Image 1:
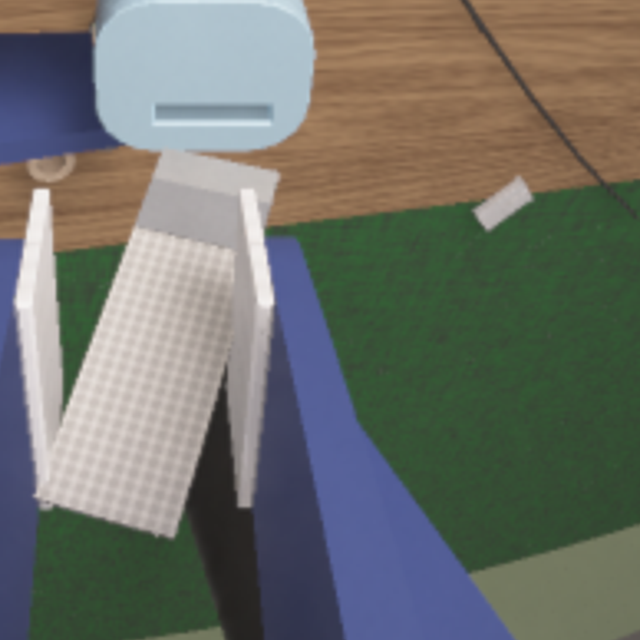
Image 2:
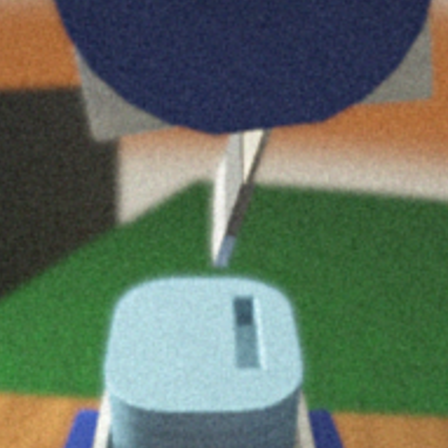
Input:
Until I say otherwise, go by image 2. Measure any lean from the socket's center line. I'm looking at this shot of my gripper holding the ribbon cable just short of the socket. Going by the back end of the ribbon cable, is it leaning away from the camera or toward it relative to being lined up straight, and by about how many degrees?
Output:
Toward the camera, 17°

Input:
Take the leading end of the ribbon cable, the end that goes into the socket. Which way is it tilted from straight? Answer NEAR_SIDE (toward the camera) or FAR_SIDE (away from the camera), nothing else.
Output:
FAR_SIDE

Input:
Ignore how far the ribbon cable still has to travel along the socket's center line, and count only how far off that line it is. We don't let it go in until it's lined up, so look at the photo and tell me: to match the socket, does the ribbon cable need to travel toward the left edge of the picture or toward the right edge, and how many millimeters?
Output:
Toward the right edge, 3 mm

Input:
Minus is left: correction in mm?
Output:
3 mm

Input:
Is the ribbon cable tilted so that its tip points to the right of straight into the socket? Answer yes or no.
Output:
no
